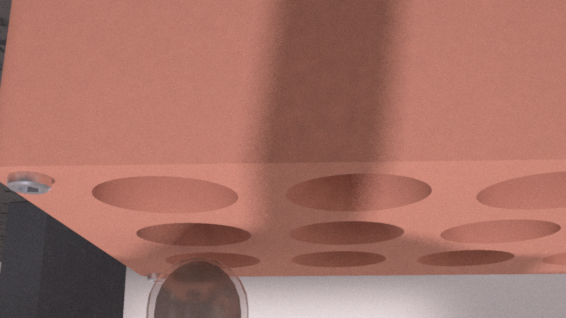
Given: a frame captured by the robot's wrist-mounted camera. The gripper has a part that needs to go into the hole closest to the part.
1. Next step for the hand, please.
Move the part 1 mm to the left and 7 mm nearer to the camera. Then guide it straight in.
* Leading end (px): (199, 258)
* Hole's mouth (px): (194, 235)
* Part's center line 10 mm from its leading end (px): (198, 305)
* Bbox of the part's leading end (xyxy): [189, 257, 208, 260]
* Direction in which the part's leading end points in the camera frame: [-0.01, -0.96, 0.28]
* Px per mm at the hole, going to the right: 4.8
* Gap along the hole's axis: 4 mm
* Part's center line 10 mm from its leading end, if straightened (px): (197, 305)
